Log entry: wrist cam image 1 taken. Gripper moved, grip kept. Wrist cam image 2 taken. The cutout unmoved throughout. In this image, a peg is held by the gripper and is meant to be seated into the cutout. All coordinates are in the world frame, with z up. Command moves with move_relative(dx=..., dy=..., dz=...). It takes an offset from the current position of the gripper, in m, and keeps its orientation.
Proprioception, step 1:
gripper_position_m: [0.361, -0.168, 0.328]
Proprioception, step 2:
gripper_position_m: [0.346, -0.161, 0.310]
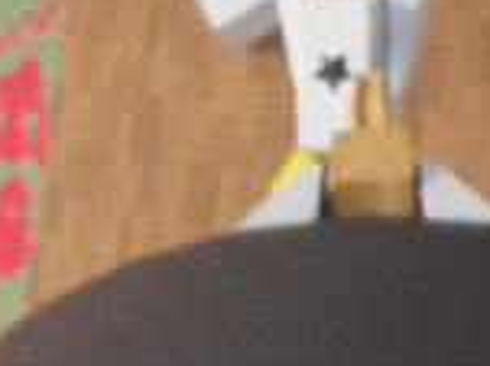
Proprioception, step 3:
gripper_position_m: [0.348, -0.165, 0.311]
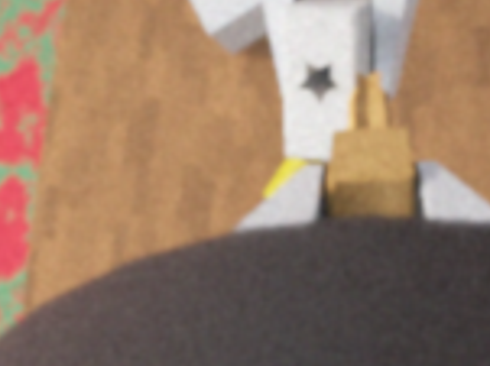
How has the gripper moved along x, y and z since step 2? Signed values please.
[0.002, -0.004, 0.001]
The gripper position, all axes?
[0.348, -0.165, 0.311]
